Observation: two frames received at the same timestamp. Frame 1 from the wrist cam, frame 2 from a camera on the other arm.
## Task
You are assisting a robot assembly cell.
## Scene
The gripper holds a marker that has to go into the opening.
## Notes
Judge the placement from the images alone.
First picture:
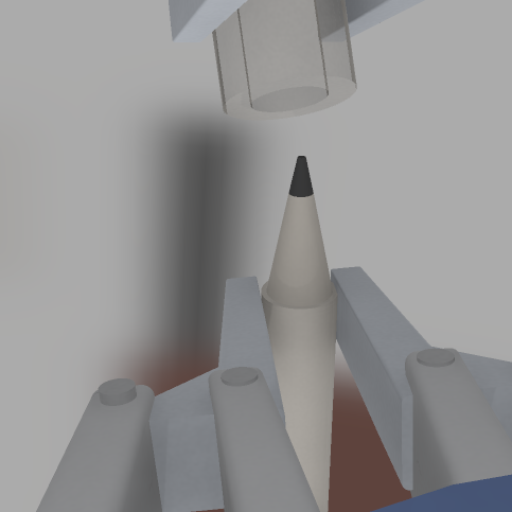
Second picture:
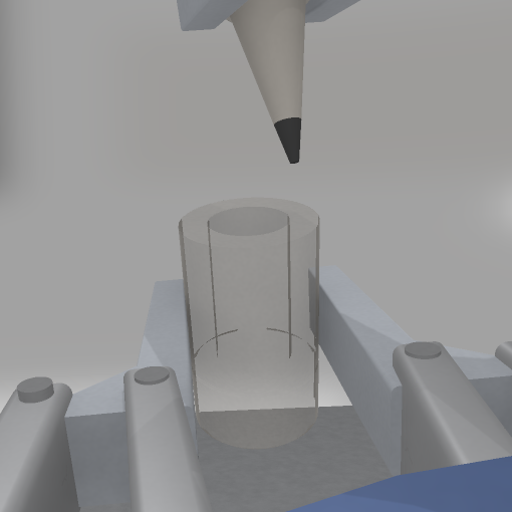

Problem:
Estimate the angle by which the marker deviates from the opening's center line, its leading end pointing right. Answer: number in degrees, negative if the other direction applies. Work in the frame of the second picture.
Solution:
8
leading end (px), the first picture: (301, 156)
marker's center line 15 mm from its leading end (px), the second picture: (277, 67)
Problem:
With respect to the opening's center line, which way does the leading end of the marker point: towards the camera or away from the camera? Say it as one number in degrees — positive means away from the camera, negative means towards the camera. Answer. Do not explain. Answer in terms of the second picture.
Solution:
-29
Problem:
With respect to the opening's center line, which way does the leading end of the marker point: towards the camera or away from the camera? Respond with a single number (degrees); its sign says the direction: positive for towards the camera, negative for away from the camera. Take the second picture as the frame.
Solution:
29
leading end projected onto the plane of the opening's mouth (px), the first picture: (290, 73)
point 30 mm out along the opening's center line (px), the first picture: (311, 257)
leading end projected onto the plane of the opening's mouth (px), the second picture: (295, 247)
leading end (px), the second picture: (294, 162)
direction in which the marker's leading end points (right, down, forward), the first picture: [-0.02, -0.87, -0.50]
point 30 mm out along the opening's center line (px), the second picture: (240, 44)
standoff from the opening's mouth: 14.0 mm
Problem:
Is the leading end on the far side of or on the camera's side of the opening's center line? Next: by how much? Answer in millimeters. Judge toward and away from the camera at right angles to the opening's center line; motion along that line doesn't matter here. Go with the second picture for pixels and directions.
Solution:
13.2 mm to the camera's side
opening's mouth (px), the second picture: (248, 220)
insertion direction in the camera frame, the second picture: [0.07, 0.89, 0.46]
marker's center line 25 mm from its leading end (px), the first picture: (299, 289)
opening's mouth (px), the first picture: (289, 99)
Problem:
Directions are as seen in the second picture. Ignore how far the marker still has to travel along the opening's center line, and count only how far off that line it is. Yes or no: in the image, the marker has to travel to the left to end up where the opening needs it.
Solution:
Yes
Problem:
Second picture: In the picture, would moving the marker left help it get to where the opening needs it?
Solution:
Yes
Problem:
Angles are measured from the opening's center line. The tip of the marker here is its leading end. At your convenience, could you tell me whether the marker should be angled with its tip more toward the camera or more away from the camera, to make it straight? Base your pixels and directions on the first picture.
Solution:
Away
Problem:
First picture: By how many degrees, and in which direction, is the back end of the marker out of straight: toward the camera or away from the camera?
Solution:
29°, away from the camera
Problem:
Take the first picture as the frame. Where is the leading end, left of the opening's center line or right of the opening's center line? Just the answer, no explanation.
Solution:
right
